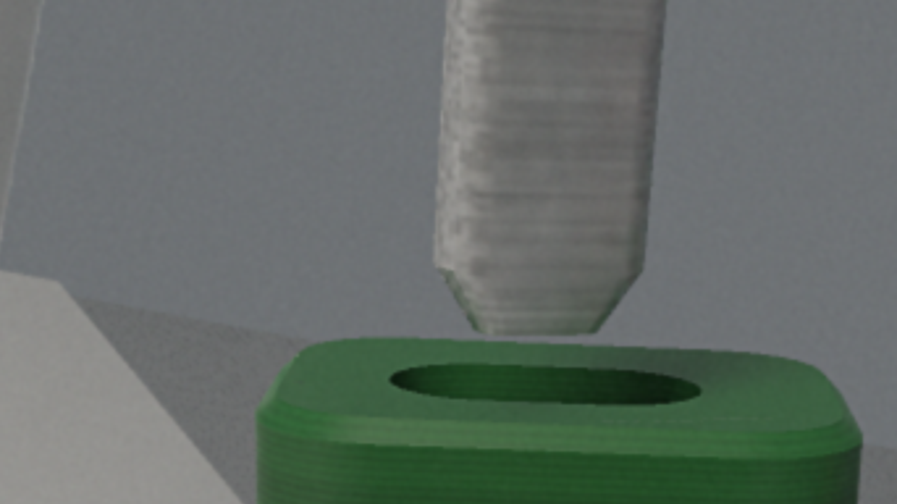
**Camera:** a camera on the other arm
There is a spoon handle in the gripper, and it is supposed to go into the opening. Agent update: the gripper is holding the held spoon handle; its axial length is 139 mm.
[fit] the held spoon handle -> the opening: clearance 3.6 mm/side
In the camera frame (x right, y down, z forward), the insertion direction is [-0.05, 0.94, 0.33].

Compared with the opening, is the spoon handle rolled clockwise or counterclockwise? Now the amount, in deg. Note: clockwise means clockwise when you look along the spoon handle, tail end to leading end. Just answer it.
counterclockwise, 24°
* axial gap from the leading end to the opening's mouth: 5 mm
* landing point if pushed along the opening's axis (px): (533, 411)

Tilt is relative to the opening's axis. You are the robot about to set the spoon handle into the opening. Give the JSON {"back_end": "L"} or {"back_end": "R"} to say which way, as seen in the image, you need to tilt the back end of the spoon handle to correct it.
{"back_end": "L"}

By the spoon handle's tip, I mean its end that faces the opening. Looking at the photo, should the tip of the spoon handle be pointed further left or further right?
It should be pointed further right.
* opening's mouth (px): (546, 384)
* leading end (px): (535, 329)

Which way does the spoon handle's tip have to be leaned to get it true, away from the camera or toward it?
Toward

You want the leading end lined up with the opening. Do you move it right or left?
right

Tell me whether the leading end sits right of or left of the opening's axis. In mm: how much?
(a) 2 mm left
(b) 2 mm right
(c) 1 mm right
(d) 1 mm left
d
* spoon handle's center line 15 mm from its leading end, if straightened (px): (542, 77)
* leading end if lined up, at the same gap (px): (548, 306)

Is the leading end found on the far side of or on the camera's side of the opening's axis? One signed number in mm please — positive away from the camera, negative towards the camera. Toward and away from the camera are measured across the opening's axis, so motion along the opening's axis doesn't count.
-9
